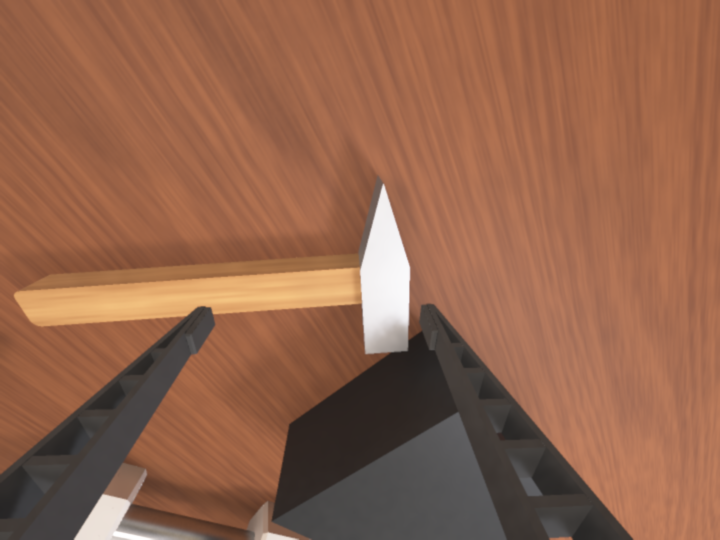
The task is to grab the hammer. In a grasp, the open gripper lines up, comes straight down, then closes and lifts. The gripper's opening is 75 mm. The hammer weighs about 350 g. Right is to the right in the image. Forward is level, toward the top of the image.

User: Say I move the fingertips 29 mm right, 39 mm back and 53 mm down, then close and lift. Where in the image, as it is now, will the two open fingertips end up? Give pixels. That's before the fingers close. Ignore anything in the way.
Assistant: (314, 315) and (441, 314)

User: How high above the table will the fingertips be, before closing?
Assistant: 7 mm

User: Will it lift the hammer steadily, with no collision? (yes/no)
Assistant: yes
